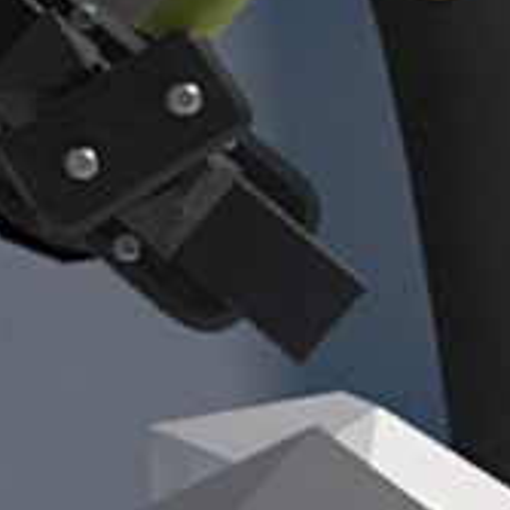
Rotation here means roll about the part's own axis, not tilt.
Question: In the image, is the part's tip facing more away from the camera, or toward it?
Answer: toward

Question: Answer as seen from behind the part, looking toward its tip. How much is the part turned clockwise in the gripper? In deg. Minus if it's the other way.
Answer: -16
